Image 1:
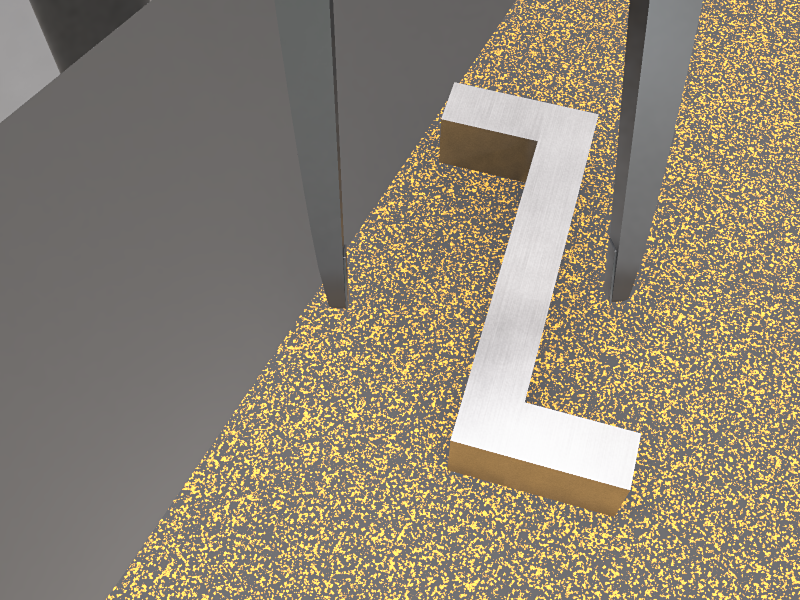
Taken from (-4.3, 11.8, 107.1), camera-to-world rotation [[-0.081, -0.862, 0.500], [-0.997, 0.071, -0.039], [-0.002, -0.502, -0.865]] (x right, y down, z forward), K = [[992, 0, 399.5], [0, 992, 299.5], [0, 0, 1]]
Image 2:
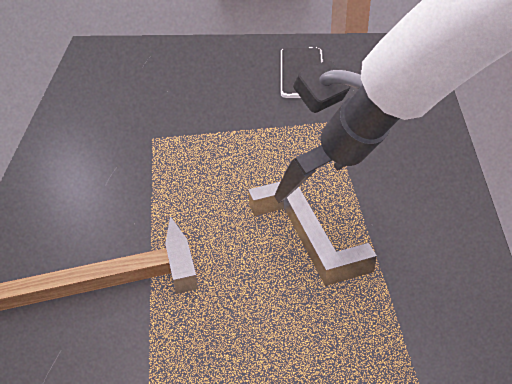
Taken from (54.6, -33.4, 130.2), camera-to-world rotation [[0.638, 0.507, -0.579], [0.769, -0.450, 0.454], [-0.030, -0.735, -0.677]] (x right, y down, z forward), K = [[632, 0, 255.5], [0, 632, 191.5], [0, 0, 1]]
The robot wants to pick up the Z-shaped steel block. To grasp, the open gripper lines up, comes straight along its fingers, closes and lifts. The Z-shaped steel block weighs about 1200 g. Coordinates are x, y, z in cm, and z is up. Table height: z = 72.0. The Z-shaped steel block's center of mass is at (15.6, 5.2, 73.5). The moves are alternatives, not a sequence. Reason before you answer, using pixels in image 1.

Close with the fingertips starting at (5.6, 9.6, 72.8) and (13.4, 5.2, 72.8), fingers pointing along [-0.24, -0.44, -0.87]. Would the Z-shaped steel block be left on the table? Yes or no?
Open fingertips: (442, 543) and (532, 339)
Their height above the table: 0.8 cm
Way in: a finger hits the Z-shaped steel block at (496, 294).
Answer: Yes

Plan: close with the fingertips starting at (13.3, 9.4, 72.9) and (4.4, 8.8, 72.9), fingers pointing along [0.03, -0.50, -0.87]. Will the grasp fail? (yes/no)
Open fingertips: (427, 346) and (468, 574)
Their height above the table: 0.9 cm
Way in: clear.
The fingers overlap it by 0.7 cm from their tips.
They meet a corner or a slope.
That's too steep for friction to hold.
Answer: yes
